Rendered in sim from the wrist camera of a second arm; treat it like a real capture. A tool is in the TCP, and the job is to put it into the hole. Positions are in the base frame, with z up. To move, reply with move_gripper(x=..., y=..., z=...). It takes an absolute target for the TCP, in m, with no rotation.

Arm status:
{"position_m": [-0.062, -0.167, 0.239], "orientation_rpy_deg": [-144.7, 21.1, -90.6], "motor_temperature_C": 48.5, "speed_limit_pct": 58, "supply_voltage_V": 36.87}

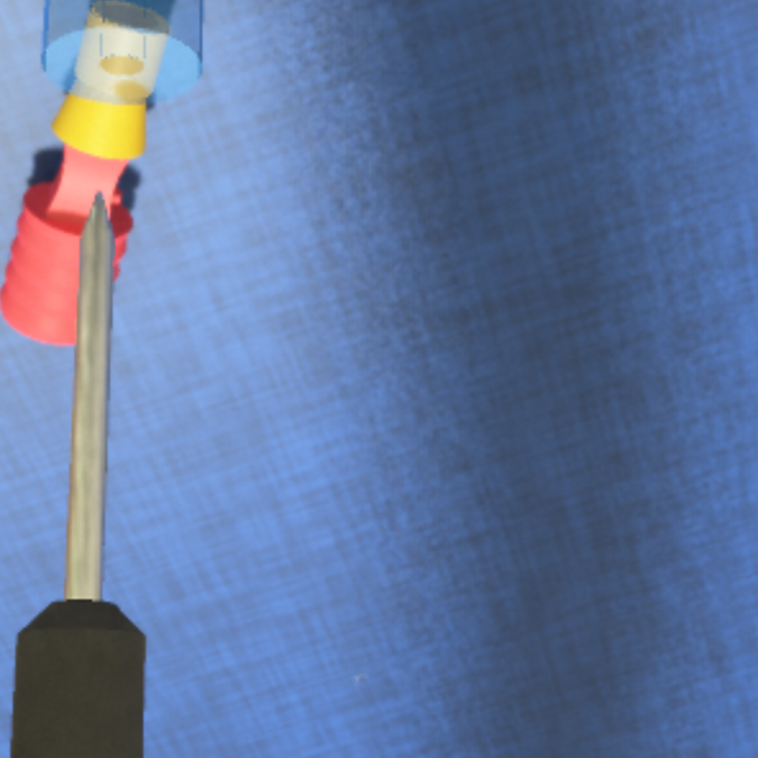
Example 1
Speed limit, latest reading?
58%
